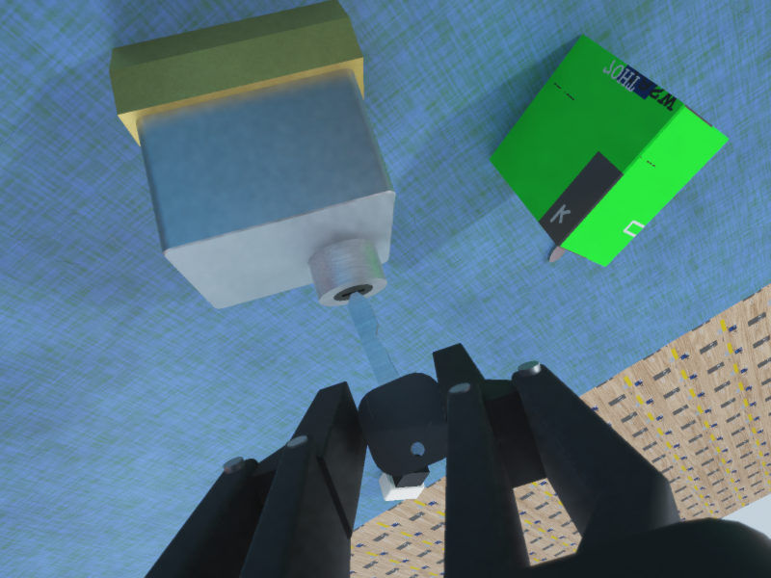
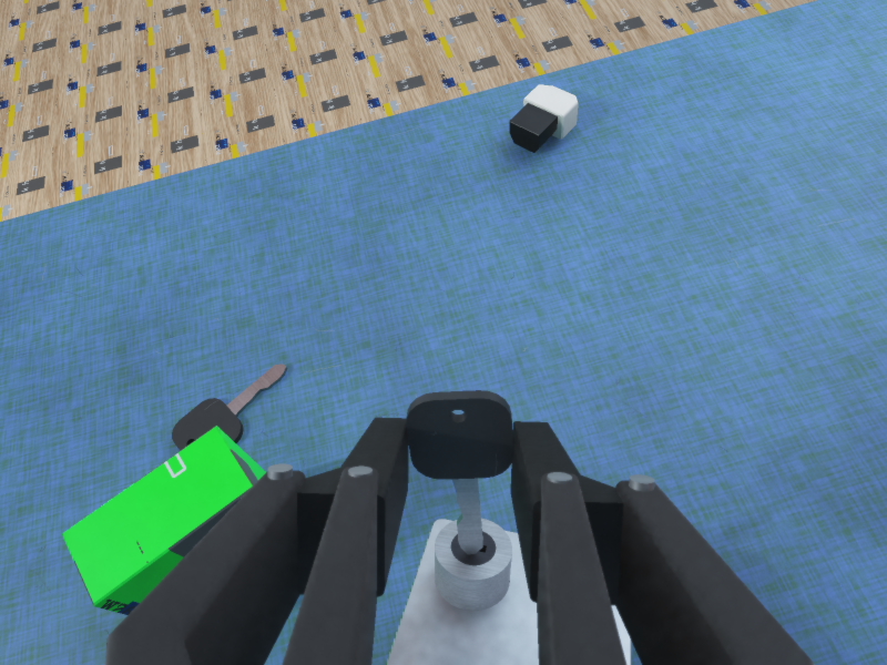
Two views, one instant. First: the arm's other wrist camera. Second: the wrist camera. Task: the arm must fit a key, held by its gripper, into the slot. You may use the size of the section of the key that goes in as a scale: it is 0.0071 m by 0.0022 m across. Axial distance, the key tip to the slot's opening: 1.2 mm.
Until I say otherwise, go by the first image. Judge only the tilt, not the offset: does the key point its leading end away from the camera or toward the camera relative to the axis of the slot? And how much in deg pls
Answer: 1 degree away
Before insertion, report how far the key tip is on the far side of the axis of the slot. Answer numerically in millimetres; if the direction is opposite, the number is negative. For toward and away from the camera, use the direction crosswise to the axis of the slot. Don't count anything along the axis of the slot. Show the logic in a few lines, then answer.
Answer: The first image: leading end at [354, 293], slot at [353, 292]
The second image: leading end at [471, 551], slot at [473, 546]
Let g be the gap along the axis, d the offset away from the first image's camera, and s the offset to the right in the first image
s ≈ 0.3 mm
In the first image it looks 0.4 mm out along the axis: 0.96 g + 0.29 d = 0.4
In the second image it looks -1.2 mm out along the axis: 0.65 g + 0.76 d + 0.08 s = -1.2
Solving: g = 1.2 mm, d = -2.7 mm
Final answer: -2.7
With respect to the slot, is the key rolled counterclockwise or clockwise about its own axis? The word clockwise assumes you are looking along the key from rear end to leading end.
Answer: Counterclockwise
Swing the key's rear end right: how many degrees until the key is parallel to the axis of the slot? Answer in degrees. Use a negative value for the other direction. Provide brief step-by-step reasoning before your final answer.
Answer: Leading end at [354, 293]
50 mm back along its center line: [416, 446]
If it were straight, that would be at [402, 451]
The difference has a component of 15.1 px right
At about 3.45 px/mm, that's 15.1 / 3.45 = 4.4 mm
Its rear end leans asin(4.4 / 50) = 5° that way, so its leading end points left
Final answer: -5
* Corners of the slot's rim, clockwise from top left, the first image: [342, 294], [364, 288], [364, 290], [342, 296]
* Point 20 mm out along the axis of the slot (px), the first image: [371, 351]
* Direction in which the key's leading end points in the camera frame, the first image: [-0.37, -0.88, 0.29]
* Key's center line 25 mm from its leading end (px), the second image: [465, 488]
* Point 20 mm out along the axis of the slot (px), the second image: [475, 497]
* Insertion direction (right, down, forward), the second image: [0.00, 0.85, 0.53]
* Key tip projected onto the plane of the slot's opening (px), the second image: [471, 554]
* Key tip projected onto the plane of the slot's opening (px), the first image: [353, 290]
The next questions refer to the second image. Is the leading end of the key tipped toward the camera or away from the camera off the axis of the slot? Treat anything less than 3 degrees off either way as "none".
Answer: none
